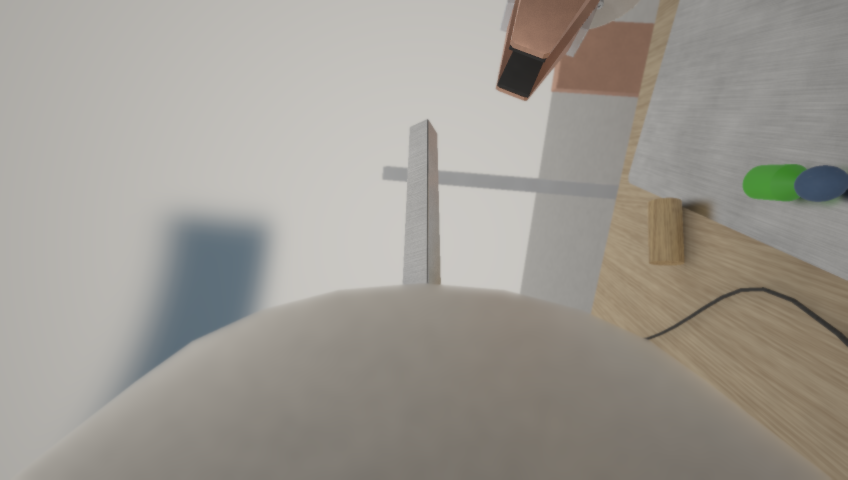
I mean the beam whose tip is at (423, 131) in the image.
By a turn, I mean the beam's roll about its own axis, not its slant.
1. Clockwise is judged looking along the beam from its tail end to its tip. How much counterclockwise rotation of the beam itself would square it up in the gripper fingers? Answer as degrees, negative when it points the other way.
-29

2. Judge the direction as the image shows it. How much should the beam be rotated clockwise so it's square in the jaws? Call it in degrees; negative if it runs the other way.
29

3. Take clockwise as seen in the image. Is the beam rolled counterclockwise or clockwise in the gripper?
counterclockwise
